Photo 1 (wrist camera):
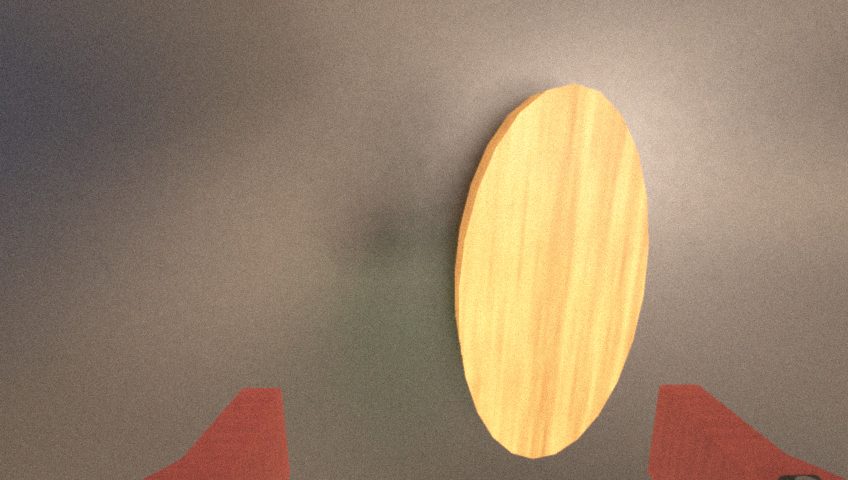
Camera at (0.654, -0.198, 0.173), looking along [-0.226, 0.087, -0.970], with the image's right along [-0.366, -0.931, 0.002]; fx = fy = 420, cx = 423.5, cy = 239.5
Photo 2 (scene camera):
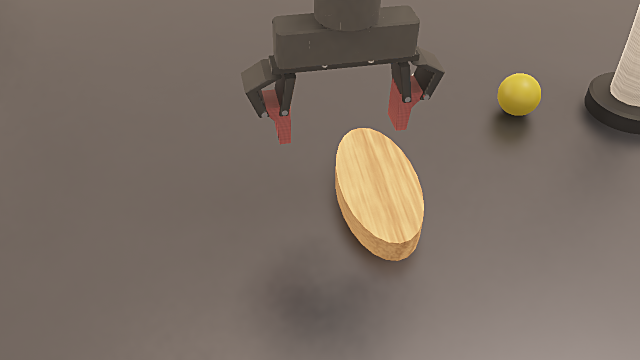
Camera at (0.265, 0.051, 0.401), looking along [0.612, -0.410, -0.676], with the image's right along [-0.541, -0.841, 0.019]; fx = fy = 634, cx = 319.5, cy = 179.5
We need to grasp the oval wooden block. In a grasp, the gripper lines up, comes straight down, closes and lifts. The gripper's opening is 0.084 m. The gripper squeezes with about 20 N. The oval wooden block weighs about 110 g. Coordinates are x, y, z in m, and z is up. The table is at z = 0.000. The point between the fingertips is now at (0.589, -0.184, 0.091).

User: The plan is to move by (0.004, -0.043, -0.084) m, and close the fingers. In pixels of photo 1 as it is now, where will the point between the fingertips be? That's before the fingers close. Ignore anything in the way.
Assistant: (541, 251)

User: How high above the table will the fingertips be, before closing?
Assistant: 0.007 m

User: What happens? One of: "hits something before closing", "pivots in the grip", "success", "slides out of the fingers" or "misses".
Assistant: success

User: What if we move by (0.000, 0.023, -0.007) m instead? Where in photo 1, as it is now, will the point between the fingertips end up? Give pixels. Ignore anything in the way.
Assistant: (381, 441)

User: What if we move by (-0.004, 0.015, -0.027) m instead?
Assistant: (417, 395)

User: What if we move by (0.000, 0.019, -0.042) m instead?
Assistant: (402, 362)

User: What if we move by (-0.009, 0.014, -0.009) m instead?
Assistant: (427, 454)

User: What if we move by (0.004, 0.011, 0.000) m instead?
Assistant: (419, 433)

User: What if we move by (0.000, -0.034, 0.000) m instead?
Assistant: (615, 383)
